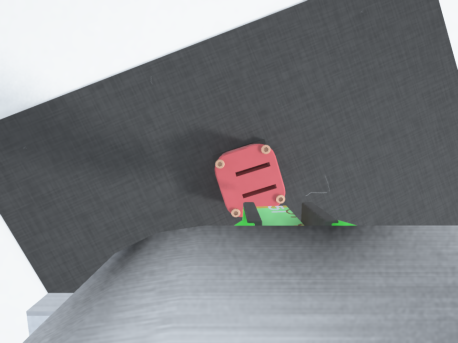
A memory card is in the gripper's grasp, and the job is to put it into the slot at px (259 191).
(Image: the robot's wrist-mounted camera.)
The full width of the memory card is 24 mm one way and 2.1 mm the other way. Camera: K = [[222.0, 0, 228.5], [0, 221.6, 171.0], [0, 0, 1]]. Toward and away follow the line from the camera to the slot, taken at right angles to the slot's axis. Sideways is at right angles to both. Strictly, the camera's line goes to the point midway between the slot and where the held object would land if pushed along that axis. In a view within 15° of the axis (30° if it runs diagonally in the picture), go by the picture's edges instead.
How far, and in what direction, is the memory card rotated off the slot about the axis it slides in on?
18 degrees clockwise
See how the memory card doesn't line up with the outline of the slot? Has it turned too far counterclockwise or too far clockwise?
clockwise
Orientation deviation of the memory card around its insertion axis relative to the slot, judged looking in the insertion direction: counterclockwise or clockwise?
clockwise
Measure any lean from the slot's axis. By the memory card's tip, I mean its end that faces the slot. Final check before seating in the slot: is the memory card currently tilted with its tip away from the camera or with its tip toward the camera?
It is tilted with its tip 9° toward the camera.
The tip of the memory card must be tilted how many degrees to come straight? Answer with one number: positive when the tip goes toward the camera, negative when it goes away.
-9°
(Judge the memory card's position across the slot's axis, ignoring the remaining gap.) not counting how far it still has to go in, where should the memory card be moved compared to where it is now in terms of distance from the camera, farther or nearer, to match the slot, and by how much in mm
nearer, 5.6 mm
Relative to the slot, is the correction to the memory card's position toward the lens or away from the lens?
Toward the lens
